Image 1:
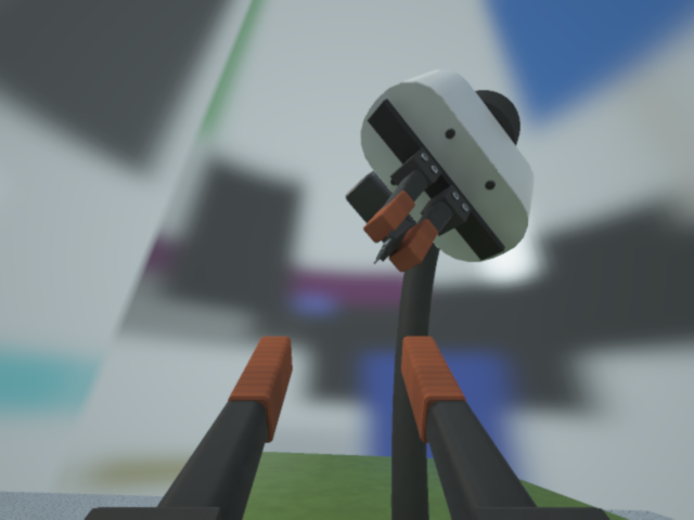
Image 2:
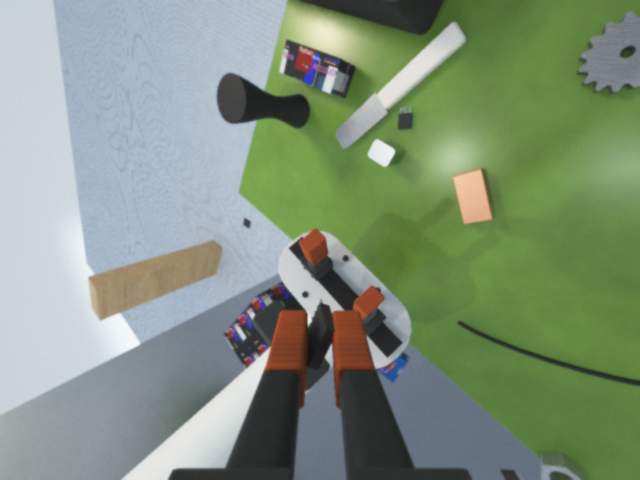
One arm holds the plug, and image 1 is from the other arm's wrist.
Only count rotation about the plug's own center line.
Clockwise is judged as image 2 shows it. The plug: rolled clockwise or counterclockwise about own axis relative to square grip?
clockwise

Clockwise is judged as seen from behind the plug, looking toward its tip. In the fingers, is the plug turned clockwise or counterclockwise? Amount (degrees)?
clockwise, 22.9°

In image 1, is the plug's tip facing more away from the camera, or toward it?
toward
